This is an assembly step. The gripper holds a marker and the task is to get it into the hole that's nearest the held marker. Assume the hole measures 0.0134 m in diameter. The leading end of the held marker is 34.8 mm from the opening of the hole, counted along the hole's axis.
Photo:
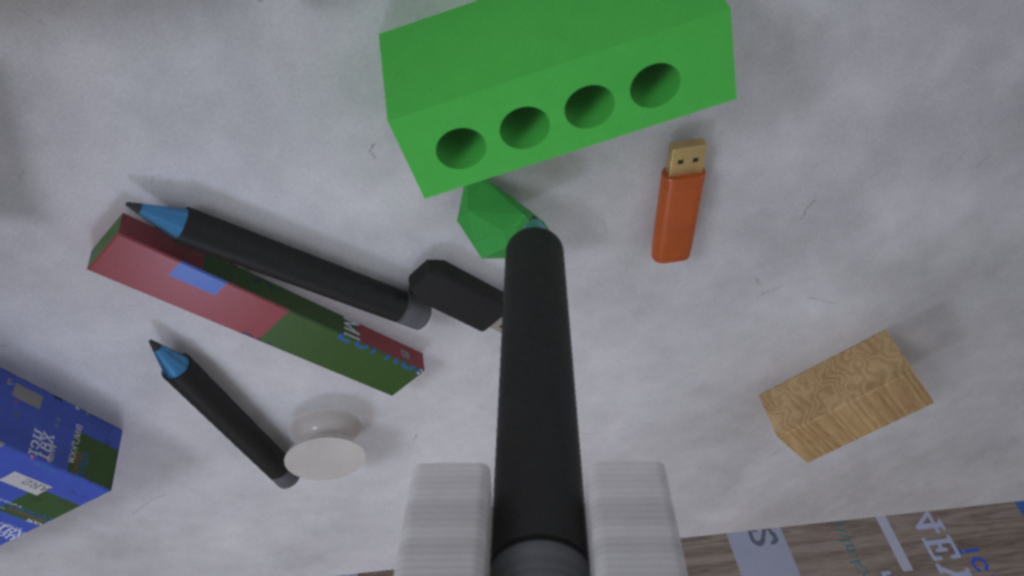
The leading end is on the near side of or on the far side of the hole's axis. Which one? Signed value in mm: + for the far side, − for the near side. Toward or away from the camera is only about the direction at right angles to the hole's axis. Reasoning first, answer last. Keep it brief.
Leading end at (534, 218), hole at (524, 128)
Gap along the axis ≈ 34.8 mm
Pushed straight in, it lands at (509, 129)
Its miss has a component of 3.6 px to the near side
Scale that way ≈ 3.1 px/mm
Offset = 3.6 / 3.1 = 1.2 mm
=> -1.2
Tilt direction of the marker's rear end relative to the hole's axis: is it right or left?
left
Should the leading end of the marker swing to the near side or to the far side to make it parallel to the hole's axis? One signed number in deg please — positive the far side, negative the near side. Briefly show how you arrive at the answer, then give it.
If it were straight, the marker would be seen about 44° from end-on
It's seen about 25° from end-on
Its rear end leans 44 - 25 = 19° to the near side, so its leading end points to the far side
=> -19
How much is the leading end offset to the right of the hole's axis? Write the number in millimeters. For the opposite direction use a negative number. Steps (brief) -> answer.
Leading end at (534, 218), hole at (524, 128)
Gap along the axis ≈ 34.8 mm
Pushed straight in, it lands at (509, 129)
Its miss has a component of 14.7 px left
Scale that way ≈ 3.84 px/mm
Offset = 14.7 / 3.84 = 3.8 mm
=> -3.8
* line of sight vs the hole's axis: 38 deg
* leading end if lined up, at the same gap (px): (550, 217)
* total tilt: 20 deg
